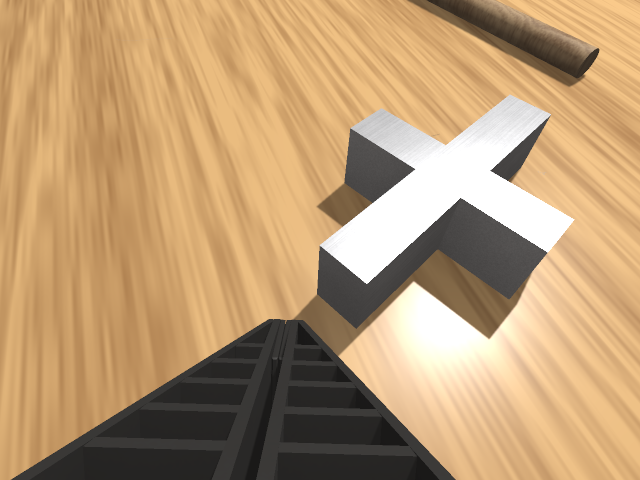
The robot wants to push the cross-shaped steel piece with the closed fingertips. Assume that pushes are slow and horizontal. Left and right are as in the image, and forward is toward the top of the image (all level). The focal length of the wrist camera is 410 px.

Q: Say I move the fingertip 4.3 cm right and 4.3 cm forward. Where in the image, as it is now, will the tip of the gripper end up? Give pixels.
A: (406, 235)

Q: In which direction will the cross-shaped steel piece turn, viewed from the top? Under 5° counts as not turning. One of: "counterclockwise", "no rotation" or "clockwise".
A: no rotation

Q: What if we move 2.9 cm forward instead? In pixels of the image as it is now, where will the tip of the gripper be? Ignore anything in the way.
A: (289, 262)

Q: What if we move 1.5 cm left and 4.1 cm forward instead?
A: (249, 236)

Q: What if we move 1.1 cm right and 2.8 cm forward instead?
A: (321, 265)

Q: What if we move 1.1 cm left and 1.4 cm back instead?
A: (244, 386)
